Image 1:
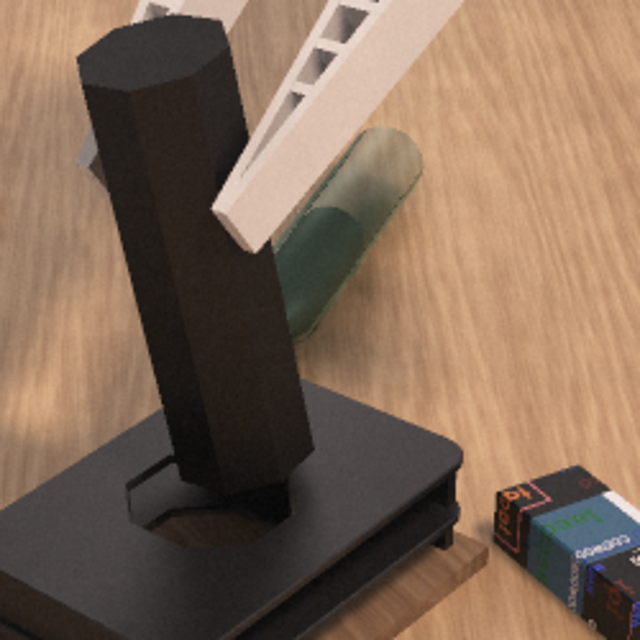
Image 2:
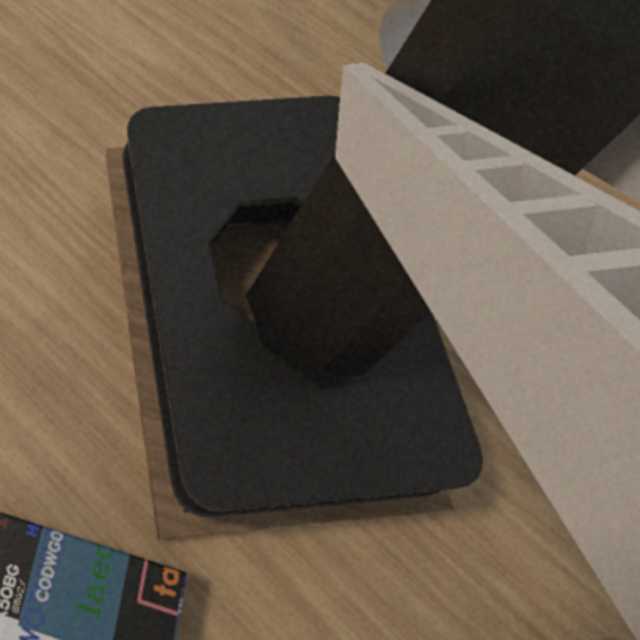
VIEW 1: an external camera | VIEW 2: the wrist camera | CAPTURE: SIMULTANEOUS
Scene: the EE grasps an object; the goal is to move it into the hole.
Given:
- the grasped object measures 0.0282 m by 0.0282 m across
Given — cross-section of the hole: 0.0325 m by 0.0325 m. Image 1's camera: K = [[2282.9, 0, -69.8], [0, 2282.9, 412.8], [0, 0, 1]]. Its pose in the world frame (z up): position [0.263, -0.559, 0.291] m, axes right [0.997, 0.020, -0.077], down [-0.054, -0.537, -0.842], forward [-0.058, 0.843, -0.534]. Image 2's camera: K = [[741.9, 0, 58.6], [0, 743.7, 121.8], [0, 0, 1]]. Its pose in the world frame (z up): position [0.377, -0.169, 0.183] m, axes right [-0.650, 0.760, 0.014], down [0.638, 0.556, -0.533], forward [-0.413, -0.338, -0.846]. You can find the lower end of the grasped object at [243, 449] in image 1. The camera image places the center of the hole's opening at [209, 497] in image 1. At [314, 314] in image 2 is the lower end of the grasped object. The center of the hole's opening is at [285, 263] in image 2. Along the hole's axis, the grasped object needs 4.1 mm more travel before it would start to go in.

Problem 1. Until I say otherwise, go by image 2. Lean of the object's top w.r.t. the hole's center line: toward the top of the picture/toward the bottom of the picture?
up

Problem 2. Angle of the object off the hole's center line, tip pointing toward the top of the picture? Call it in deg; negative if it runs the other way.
-8.8

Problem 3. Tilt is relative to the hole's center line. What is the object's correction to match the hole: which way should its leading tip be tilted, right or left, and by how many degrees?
Right, 5.7 degrees

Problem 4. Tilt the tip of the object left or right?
Right

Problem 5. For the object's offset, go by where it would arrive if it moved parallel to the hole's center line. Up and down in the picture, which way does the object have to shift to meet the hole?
Up

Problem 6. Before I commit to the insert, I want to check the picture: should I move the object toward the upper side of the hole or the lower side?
Move it toward the upper side in the picture.
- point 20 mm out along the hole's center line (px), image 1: [208, 416]
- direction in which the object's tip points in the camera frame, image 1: [0.26, 0.81, 0.53]
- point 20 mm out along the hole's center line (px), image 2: [310, 228]
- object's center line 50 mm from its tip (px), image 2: [424, 177]
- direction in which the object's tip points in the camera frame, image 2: [-0.11, 0.65, 0.75]
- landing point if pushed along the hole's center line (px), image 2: [308, 320]
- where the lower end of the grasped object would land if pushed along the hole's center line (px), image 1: [243, 465]
